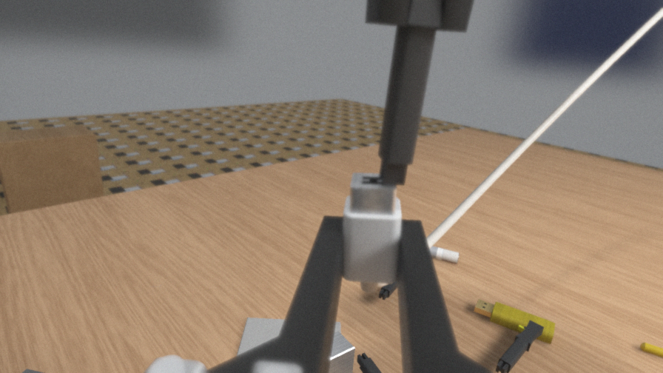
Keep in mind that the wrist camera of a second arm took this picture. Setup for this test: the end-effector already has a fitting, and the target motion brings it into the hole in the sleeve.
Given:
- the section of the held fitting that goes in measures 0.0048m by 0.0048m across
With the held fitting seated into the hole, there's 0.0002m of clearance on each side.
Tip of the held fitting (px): (391,181)
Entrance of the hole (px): (373,180)
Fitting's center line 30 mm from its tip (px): (413,43)
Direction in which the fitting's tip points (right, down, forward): [-0.10, 0.93, 0.37]

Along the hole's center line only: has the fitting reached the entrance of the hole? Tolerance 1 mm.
Yes
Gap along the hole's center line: 0.7 mm
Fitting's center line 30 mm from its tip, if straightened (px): (399,42)

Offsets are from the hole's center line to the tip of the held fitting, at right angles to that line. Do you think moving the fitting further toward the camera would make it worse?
Yes

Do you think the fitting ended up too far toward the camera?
Yes

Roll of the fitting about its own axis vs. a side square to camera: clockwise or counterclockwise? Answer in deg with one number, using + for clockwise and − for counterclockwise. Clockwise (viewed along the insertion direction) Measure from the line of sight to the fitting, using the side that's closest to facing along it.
-17.3

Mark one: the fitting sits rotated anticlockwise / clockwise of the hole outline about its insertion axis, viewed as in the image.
anticlockwise

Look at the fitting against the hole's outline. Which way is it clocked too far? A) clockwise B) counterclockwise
B
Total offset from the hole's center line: 4.4 mm
